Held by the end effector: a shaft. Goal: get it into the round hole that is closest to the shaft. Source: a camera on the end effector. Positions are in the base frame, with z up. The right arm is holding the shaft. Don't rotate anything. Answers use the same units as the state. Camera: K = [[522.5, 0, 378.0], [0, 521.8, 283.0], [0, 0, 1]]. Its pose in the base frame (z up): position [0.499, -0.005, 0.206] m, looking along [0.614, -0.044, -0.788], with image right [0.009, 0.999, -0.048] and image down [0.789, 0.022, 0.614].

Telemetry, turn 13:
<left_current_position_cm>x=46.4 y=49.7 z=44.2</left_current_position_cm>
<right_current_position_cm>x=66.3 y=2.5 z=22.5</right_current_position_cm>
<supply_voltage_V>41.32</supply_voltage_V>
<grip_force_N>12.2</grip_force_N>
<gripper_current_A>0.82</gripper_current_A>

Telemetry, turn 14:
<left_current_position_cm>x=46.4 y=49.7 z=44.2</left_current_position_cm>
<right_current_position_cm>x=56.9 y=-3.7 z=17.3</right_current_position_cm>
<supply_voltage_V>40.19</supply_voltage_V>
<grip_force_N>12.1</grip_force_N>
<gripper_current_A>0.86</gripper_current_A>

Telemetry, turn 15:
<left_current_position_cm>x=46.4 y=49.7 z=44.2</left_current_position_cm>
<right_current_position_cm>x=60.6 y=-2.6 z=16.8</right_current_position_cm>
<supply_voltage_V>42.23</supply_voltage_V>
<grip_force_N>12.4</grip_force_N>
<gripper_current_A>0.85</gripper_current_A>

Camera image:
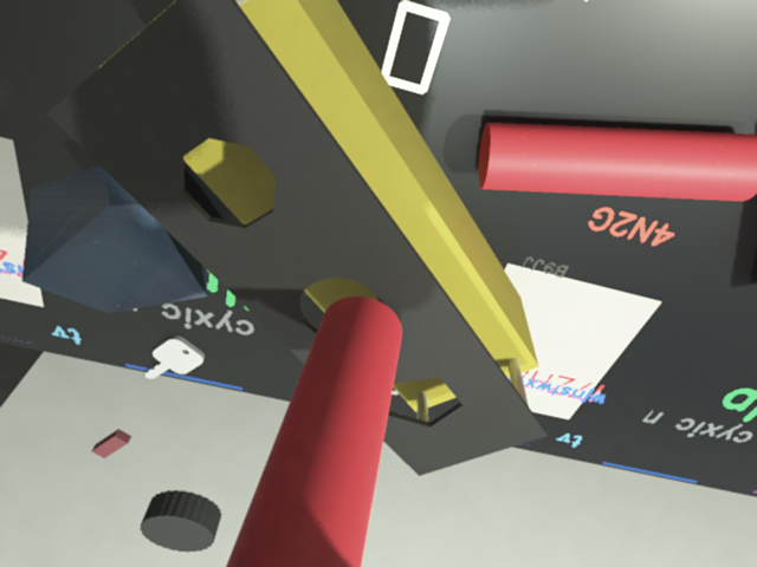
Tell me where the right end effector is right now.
x=60.6 y=-2.6 z=16.8

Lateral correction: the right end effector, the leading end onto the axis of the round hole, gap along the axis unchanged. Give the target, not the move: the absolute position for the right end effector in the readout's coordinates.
x=60.2 y=-3.3 z=16.8

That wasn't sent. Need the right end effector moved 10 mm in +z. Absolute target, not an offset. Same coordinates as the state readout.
x=60.6 y=-2.6 z=17.8
